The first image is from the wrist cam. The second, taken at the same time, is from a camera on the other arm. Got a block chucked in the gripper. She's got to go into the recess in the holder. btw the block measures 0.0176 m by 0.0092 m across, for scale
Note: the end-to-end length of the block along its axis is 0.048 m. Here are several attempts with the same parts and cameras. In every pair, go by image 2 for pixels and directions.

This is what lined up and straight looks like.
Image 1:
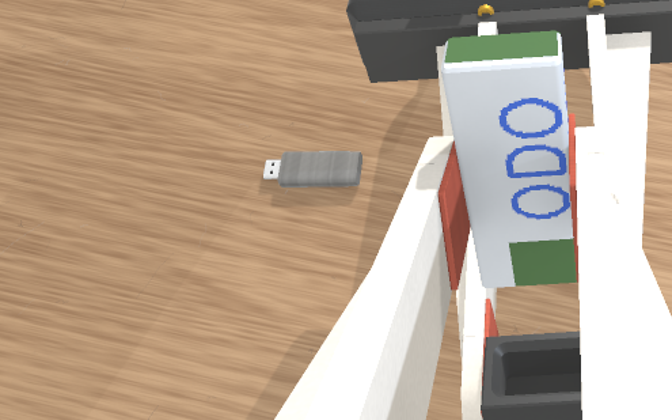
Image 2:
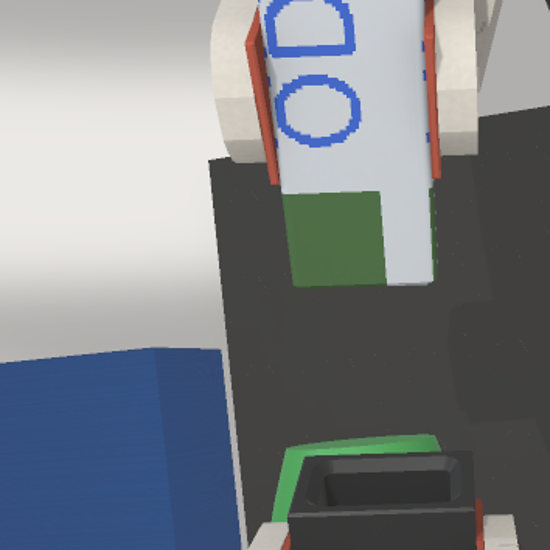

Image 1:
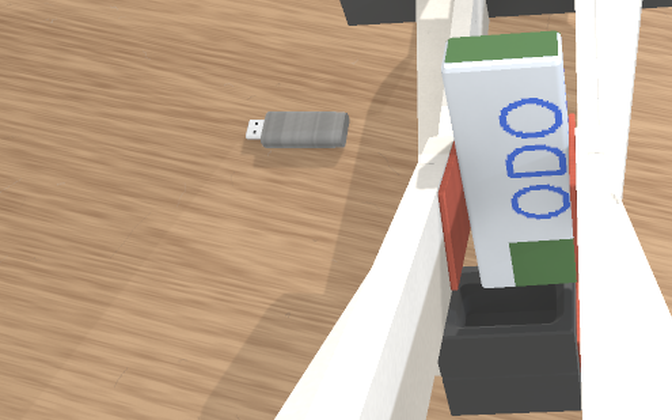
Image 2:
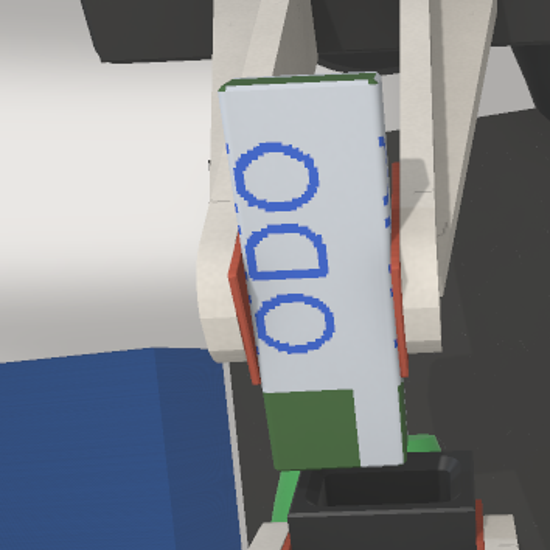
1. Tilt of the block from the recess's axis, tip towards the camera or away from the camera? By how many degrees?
1° towards
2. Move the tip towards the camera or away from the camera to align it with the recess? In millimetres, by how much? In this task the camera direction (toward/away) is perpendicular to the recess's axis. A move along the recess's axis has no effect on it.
1.4 mm away
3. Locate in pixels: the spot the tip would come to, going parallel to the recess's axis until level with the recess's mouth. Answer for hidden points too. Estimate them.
(346, 488)
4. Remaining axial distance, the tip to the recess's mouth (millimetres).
5.5 mm
